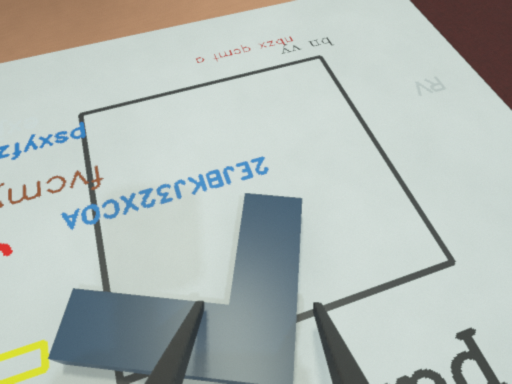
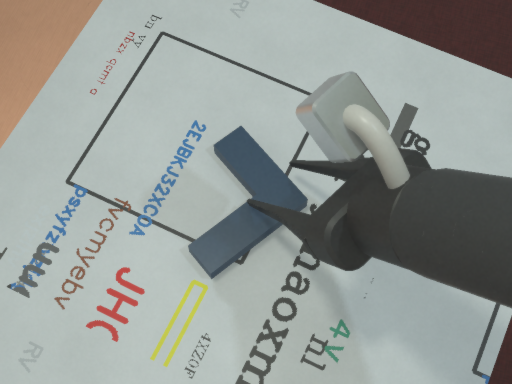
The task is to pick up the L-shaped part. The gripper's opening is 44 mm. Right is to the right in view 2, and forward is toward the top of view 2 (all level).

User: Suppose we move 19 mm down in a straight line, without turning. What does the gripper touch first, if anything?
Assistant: The L-shaped part
